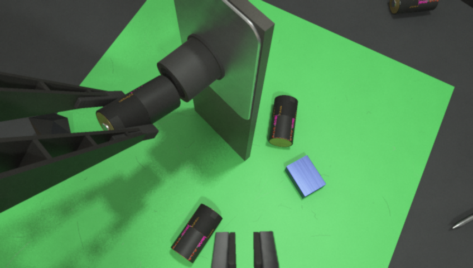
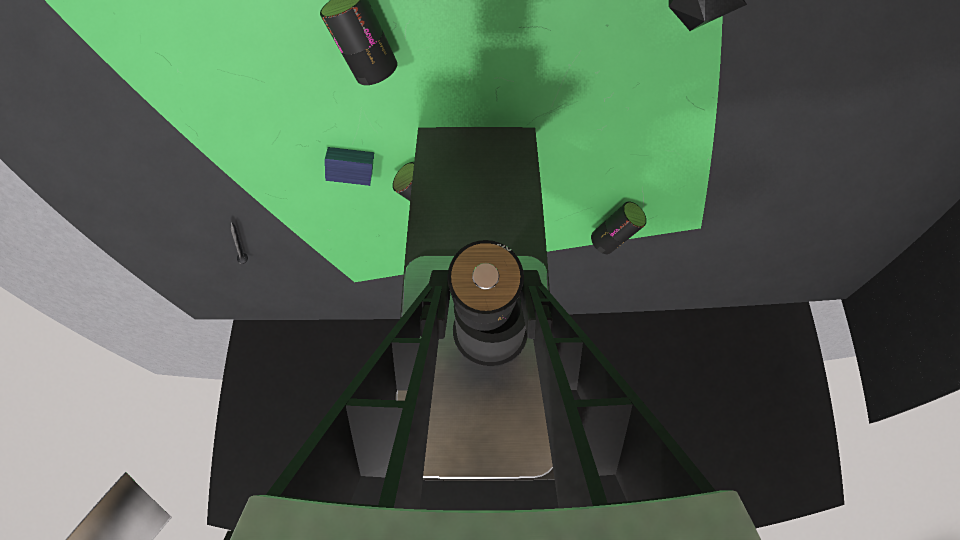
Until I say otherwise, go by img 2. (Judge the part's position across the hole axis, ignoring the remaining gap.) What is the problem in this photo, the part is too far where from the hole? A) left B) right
A
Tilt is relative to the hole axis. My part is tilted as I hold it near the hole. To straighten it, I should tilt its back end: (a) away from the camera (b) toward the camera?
a
